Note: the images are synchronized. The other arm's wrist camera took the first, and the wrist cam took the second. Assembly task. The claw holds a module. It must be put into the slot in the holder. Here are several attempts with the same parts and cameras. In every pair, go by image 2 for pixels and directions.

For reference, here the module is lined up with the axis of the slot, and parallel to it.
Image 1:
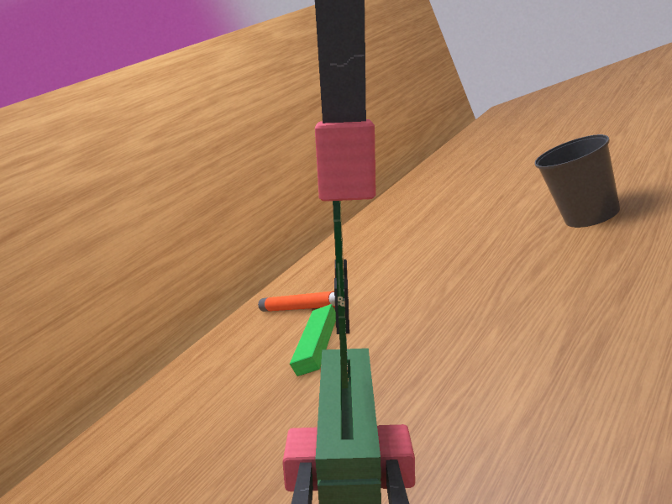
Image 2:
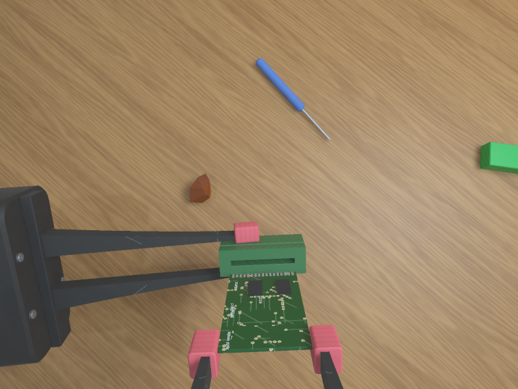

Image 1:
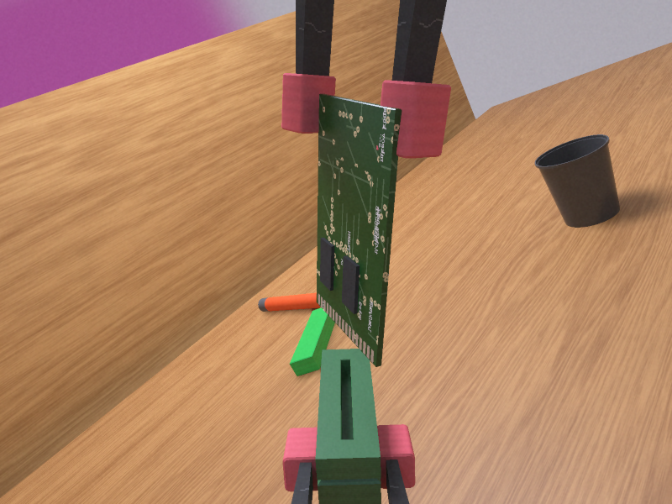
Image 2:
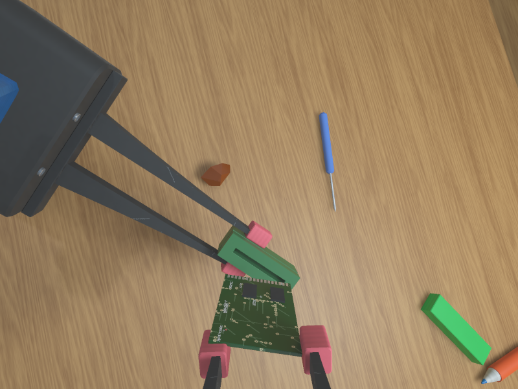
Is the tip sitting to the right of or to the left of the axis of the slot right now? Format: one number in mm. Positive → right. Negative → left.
-2.3
